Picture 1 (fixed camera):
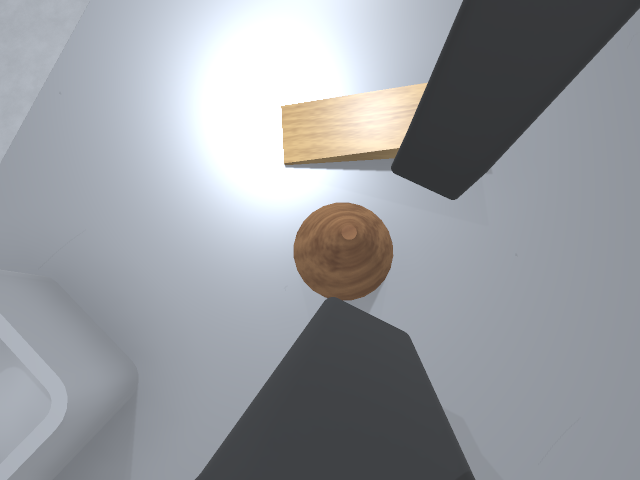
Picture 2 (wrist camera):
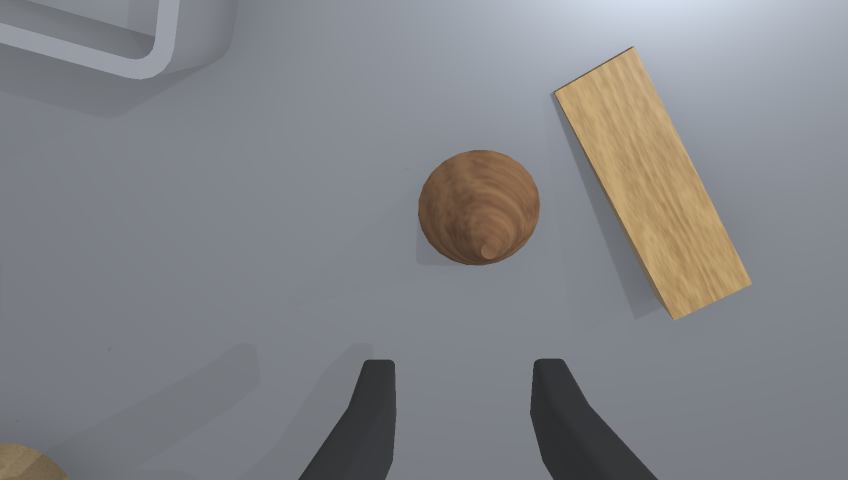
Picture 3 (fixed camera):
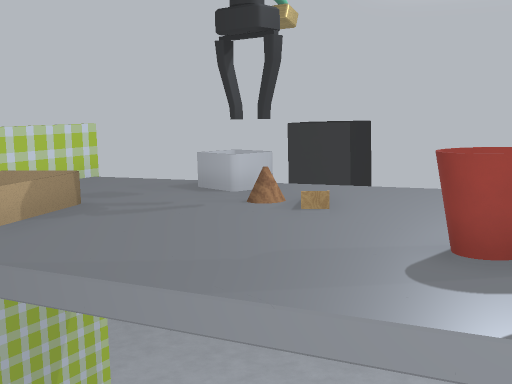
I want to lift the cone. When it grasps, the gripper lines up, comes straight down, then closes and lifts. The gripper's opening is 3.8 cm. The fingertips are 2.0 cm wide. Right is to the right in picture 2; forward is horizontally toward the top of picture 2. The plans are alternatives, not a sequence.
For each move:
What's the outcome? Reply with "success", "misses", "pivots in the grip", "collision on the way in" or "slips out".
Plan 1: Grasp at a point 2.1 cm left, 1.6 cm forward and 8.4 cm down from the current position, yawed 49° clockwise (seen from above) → misses
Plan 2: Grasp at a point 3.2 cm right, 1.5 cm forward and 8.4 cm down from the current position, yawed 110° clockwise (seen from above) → slips out
